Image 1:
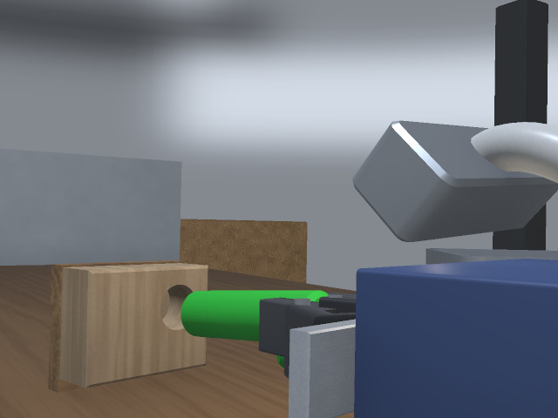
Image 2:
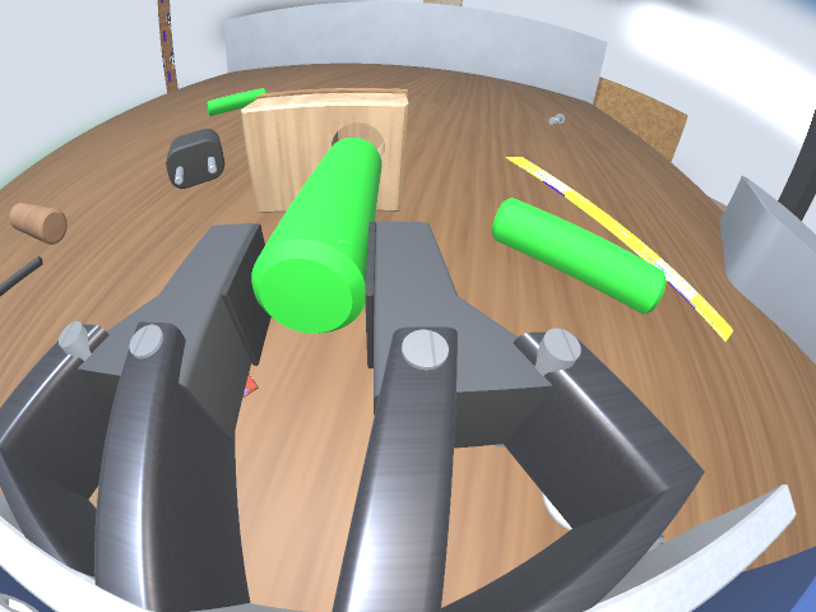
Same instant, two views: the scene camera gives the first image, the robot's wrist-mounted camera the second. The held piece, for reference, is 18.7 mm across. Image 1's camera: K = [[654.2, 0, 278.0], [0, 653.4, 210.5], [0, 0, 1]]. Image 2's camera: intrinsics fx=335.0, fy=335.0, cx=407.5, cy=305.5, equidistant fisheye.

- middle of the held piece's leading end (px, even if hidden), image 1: (196,313)
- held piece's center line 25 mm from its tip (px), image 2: (343,190)

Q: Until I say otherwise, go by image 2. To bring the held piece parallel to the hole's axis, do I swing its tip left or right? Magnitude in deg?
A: 3° left

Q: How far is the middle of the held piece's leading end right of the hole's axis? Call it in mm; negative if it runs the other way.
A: -0.3
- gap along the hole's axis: 12.4 mm
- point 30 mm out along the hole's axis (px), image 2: (350,181)
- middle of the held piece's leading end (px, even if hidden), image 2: (353,163)

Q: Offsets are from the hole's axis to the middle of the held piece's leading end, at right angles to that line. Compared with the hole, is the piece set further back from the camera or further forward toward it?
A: Further back

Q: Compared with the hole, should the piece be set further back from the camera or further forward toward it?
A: Further forward
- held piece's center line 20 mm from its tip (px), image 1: (227,314)
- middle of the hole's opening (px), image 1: (178,307)
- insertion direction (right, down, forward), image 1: [-0.73, 0.00, 0.69]
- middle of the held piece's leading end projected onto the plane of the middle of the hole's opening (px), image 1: (177,310)
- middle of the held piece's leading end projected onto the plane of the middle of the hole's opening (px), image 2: (356,151)

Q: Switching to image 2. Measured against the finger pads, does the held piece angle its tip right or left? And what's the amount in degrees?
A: 2° right

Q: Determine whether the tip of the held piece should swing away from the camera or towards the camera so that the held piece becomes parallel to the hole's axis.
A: towards

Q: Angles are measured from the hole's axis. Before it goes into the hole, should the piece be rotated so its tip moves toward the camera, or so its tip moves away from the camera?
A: It should be rotated so its tip moves toward the camera.
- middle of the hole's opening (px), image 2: (358,148)
